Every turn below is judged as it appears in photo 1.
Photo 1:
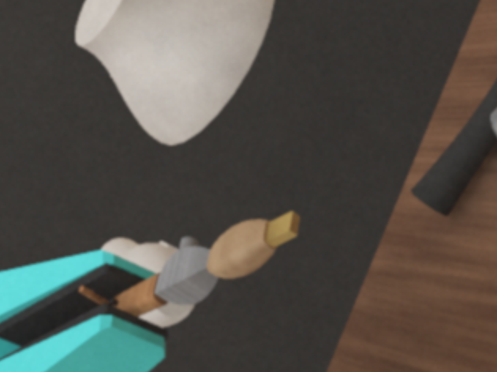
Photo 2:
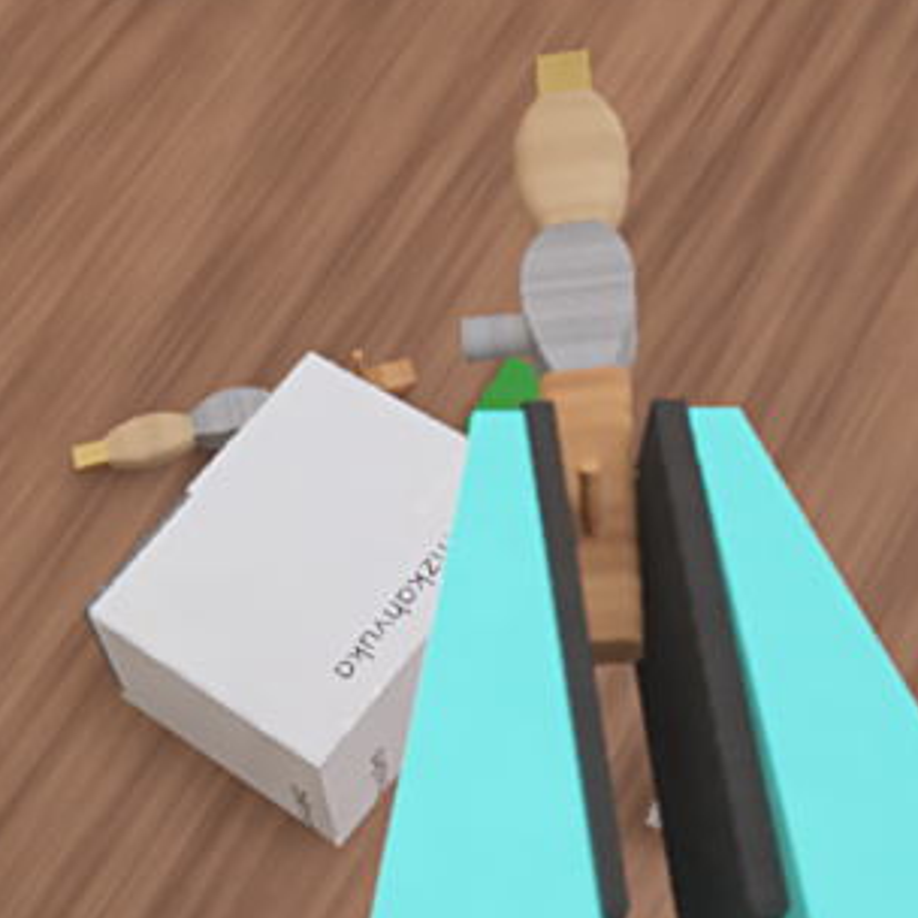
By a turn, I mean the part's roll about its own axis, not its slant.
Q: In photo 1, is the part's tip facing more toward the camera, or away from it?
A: Toward

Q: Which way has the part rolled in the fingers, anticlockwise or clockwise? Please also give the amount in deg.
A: Clockwise, 11°
